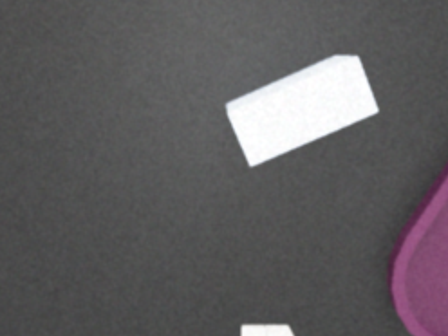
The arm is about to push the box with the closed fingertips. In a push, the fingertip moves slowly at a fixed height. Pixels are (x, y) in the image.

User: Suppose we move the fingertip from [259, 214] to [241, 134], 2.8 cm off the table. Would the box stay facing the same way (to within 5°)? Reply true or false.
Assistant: false
